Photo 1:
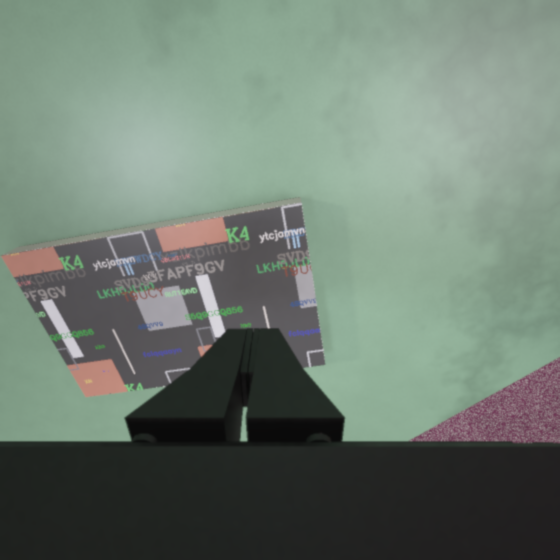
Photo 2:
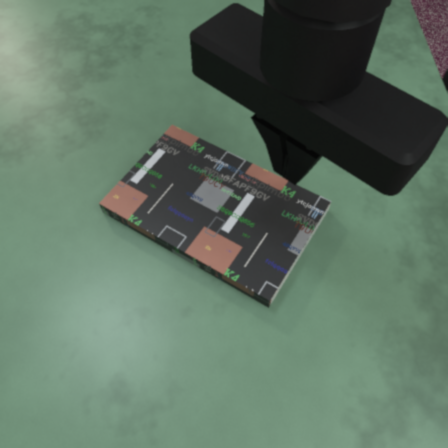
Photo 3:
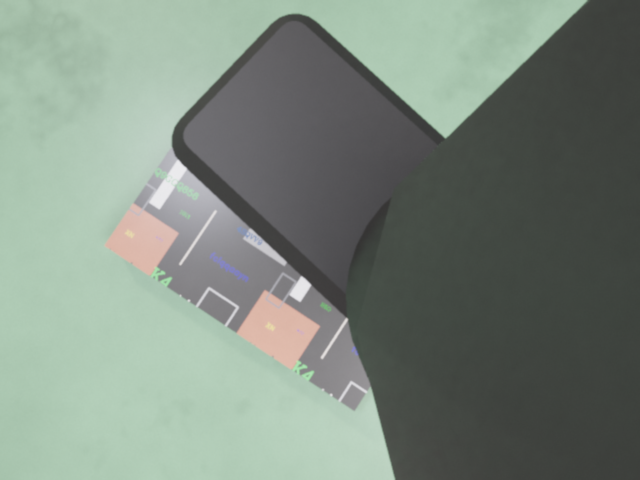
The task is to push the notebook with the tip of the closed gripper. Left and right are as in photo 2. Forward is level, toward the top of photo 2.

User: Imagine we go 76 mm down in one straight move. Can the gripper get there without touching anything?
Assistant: No.
